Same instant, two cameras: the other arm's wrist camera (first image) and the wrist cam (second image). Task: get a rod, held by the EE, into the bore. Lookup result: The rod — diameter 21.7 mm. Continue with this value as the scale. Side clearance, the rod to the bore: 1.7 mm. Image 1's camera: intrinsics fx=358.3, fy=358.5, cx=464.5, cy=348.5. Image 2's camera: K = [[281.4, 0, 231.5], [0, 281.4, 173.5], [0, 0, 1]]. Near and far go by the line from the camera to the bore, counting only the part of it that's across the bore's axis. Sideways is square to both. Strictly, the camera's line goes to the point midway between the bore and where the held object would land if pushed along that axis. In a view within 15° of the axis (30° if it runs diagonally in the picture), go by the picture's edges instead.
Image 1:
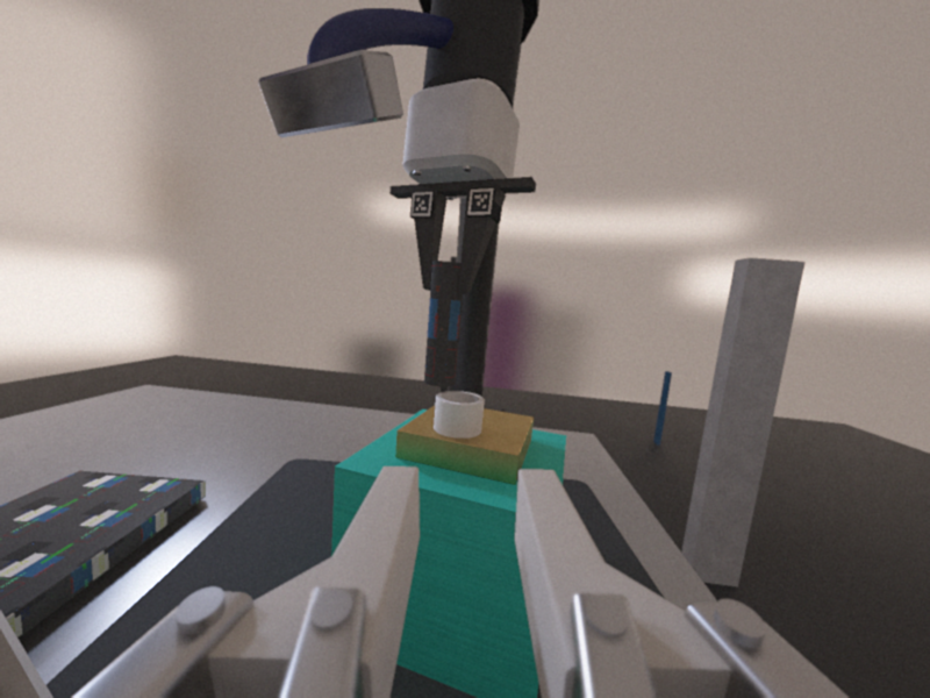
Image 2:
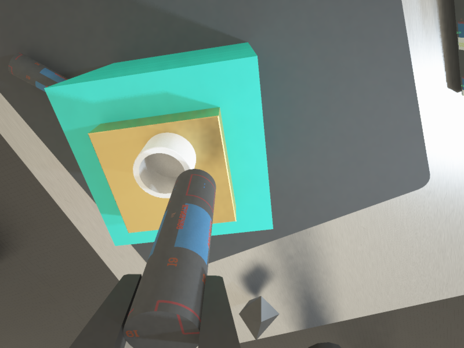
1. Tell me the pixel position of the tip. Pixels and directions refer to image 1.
[439, 382]

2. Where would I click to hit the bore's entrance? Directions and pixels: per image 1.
[460, 397]

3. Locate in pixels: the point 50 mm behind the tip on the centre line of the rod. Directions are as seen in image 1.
[445, 309]

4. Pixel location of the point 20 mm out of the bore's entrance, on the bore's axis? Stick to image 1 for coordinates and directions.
[462, 367]

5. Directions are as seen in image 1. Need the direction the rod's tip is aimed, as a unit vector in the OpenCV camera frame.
[-0.08, 0.99, 0.14]

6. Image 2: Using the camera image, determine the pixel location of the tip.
[195, 186]

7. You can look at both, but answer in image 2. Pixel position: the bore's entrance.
[162, 174]

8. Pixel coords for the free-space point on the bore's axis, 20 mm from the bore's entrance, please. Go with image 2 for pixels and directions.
[153, 194]

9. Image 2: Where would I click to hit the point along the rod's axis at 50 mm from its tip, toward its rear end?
[180, 255]

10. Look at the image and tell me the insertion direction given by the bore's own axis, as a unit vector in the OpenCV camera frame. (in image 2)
[0.00, -0.48, 0.88]

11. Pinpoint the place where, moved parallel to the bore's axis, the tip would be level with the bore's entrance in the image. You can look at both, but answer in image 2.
[196, 181]

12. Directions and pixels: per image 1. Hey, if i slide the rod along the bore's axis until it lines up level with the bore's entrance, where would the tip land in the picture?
[439, 390]

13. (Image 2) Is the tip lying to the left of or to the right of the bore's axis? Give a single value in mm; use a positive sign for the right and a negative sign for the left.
19

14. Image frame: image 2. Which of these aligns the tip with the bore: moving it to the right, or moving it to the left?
left
